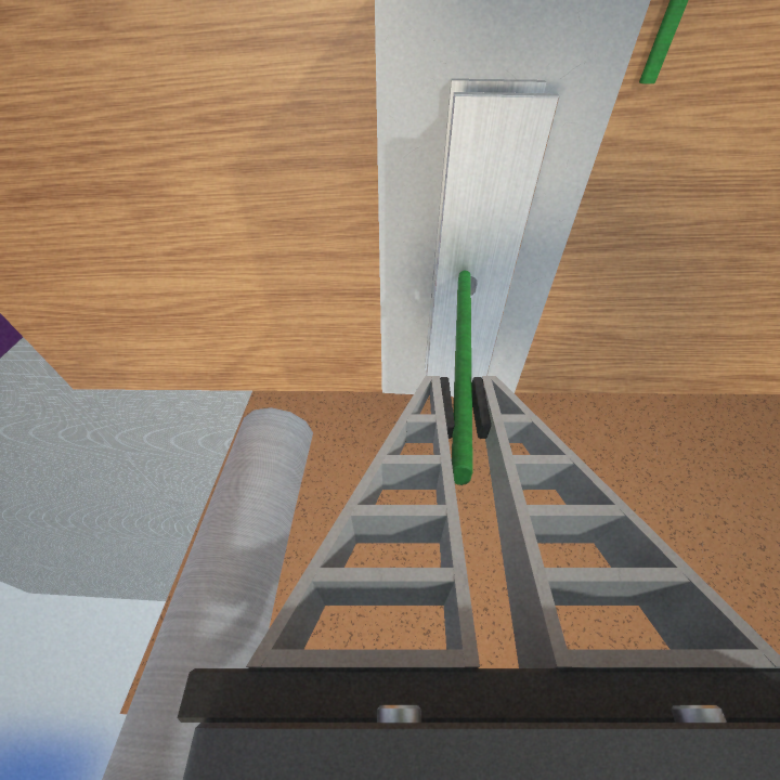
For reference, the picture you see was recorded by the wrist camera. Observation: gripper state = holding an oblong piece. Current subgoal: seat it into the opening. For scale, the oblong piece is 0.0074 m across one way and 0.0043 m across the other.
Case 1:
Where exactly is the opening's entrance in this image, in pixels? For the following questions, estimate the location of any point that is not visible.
(469, 286)

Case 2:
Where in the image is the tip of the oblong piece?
(464, 279)

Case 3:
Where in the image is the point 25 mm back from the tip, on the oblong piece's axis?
(463, 318)

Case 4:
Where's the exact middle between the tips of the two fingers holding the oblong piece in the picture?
(459, 383)

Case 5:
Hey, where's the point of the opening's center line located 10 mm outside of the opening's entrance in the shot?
(471, 302)

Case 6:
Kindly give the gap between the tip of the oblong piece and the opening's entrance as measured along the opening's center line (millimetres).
0.4

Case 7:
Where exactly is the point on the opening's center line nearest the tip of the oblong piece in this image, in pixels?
(469, 287)

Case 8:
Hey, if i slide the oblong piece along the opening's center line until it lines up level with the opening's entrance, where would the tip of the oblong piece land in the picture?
(464, 278)

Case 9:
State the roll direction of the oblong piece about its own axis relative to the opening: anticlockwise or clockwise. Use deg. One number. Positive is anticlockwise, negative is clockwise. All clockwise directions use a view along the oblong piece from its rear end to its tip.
0

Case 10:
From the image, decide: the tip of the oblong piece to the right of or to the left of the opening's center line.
left

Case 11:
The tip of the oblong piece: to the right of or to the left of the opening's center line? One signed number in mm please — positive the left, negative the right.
1.5

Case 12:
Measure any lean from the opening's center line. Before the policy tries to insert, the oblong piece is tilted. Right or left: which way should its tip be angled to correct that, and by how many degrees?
Left, 3 degrees

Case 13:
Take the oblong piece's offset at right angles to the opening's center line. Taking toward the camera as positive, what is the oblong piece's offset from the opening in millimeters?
3.7 mm

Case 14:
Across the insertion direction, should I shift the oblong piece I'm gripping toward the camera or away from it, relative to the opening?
I should shift it away from the camera.

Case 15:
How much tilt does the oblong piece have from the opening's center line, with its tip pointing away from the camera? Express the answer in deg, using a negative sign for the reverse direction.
3

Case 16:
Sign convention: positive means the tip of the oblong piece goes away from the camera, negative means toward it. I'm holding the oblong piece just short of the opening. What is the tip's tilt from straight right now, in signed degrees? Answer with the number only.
3
